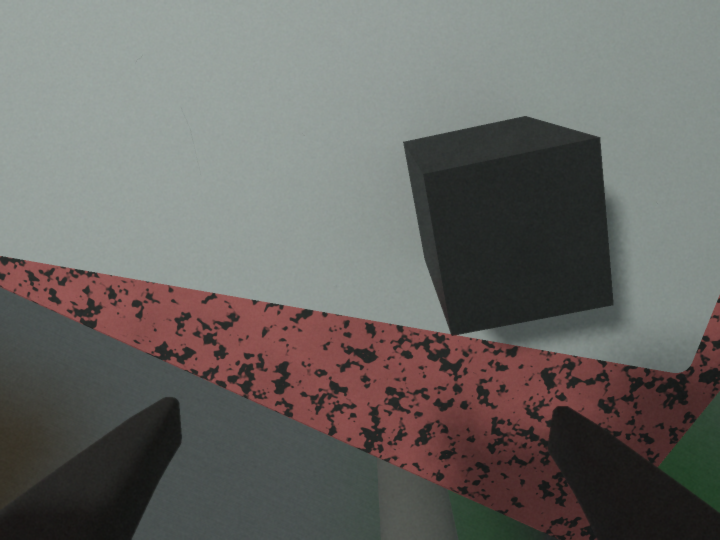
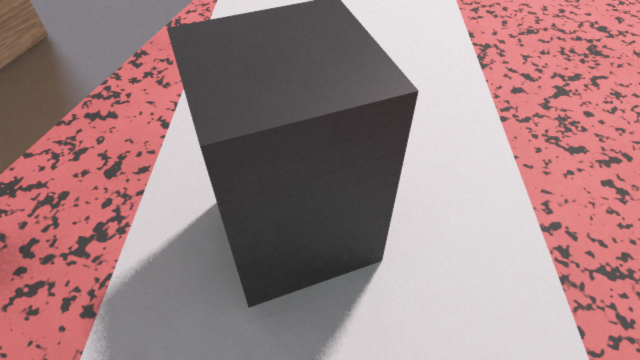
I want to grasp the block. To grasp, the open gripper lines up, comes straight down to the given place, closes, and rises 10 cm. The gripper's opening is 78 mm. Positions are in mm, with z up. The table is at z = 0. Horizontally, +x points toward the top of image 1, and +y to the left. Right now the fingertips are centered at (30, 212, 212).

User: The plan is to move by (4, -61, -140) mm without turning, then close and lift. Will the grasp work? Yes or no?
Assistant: Yes

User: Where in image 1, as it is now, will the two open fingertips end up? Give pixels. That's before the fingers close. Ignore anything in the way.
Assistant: (412, 230) and (593, 235)

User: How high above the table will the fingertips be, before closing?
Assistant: 71 mm

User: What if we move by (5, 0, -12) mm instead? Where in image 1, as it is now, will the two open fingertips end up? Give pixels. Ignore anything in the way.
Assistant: (193, 371) and (536, 378)

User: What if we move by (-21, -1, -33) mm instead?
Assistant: (226, 421) and (511, 427)

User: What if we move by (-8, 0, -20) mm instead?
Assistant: (206, 404) and (522, 411)

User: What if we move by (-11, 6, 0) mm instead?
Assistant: (156, 464) and (516, 471)

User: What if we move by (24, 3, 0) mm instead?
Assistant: (152, 313) and (546, 322)

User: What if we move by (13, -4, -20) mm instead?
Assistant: (214, 323) and (544, 331)
